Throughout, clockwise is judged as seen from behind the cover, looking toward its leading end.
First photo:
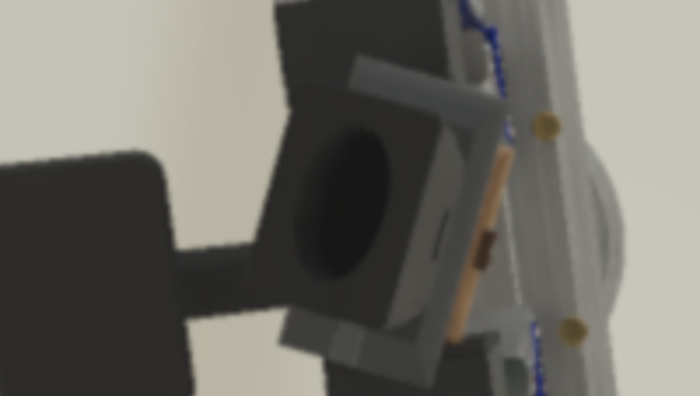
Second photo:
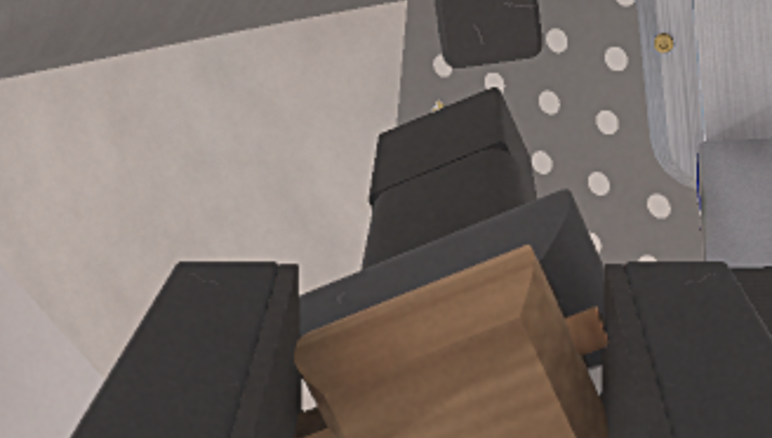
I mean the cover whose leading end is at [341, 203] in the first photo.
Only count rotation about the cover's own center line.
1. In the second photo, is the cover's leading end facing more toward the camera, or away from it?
Away
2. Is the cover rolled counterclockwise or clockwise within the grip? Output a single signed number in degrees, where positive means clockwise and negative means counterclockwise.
-24
